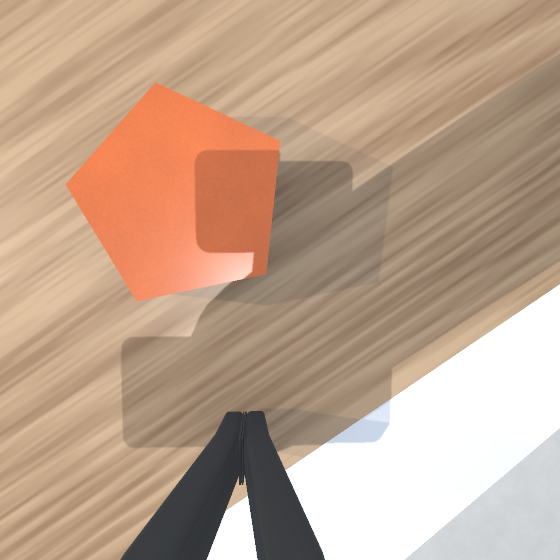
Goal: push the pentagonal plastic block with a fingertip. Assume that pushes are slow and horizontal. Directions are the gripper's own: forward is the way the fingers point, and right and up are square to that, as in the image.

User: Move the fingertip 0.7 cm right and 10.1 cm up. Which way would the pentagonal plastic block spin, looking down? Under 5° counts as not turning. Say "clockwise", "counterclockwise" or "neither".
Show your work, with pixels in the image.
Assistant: The push goes from (245, 431) to (260, 189).
In the image, it goes mostly up.
The center of mass is at (190, 203). Projected to the push's height, it's at (193, 206).
The push's line passes right of the center of mass.
Pushing up, right of the center of mass, turns it counterclockwise.
Answer: counterclockwise

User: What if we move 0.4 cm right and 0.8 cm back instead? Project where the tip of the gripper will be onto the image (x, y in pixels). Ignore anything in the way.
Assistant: (254, 440)
